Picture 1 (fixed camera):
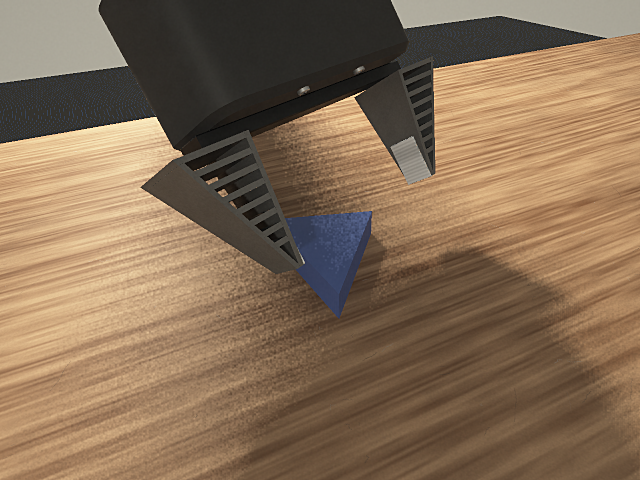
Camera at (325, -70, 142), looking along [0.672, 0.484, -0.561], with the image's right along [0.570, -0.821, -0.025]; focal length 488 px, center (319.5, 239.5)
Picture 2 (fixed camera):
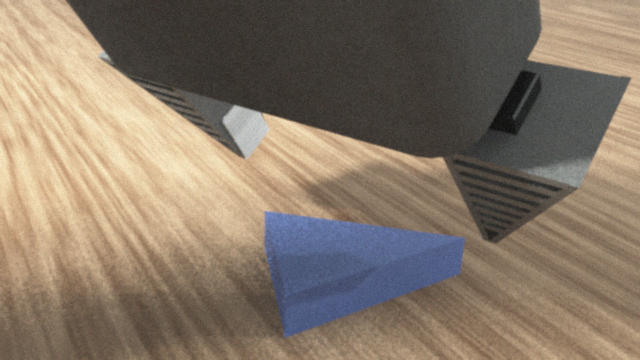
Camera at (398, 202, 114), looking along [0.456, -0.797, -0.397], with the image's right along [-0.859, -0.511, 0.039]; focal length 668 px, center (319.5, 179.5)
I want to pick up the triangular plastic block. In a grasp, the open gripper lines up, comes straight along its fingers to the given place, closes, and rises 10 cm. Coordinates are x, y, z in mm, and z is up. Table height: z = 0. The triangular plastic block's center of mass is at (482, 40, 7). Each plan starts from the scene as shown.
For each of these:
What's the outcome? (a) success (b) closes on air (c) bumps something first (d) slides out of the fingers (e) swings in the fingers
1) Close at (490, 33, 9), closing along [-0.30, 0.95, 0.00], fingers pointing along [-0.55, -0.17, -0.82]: a
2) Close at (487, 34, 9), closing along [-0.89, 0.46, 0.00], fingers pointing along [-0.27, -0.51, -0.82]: a
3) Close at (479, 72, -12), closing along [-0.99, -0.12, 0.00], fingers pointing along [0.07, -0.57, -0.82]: c
